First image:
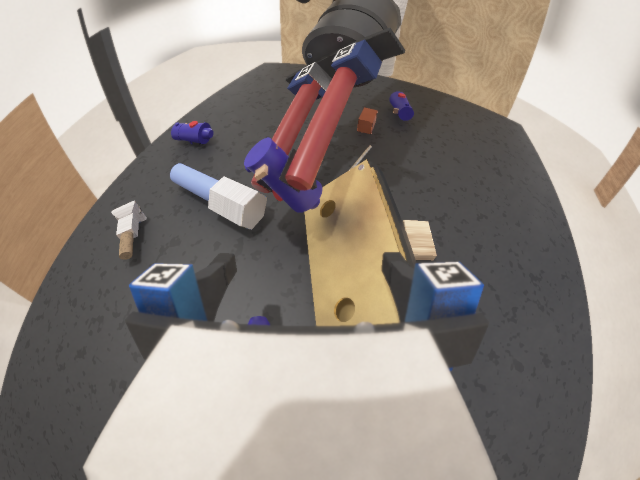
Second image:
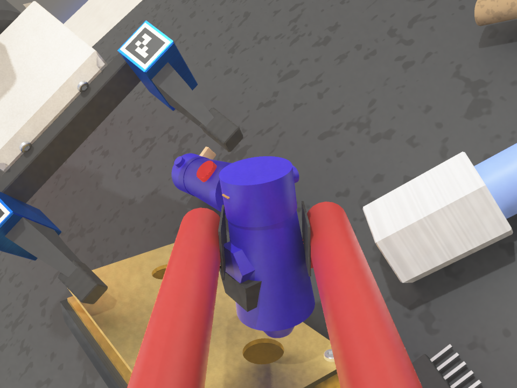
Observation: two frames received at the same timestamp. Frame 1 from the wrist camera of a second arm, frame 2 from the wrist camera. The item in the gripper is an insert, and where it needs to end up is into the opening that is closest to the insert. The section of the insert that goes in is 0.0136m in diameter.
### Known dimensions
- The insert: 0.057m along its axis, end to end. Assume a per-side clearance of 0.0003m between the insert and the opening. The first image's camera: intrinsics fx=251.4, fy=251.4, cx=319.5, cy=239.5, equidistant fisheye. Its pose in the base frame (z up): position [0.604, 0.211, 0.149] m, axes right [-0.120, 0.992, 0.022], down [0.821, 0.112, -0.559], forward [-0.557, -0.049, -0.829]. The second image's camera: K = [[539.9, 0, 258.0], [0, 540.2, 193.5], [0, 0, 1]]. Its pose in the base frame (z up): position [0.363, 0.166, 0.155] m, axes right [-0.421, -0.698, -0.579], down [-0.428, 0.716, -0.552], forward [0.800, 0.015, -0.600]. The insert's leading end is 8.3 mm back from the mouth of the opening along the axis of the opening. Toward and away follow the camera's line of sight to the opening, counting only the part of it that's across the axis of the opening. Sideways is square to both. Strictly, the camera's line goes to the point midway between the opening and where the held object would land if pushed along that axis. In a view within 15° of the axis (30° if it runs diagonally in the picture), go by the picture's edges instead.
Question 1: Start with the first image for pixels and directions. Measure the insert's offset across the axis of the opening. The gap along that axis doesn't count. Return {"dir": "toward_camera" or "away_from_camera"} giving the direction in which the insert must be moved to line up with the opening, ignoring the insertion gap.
{"dir": "toward_camera"}

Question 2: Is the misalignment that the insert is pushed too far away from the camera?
Yes

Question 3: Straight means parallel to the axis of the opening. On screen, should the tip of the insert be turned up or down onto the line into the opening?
up

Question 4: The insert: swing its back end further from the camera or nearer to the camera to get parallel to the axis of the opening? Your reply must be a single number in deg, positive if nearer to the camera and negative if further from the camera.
-2

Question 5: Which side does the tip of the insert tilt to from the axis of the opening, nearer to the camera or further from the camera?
Further
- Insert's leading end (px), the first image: (314, 203)
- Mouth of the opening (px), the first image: (327, 208)
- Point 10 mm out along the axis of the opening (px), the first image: (318, 202)
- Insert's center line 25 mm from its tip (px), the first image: (292, 183)
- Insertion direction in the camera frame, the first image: [0.62, 0.38, 0.68]
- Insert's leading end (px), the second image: (278, 328)
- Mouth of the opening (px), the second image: (263, 350)
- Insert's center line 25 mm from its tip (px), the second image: (269, 264)
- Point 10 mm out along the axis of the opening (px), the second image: (261, 325)
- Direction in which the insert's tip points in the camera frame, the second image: [0.13, 0.90, 0.41]
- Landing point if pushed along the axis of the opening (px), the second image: (280, 349)
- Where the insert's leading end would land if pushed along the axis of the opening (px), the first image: (321, 208)

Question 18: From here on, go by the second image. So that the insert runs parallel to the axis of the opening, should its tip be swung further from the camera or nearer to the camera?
Nearer

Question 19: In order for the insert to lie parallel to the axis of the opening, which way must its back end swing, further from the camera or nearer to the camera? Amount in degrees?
Further, 4°
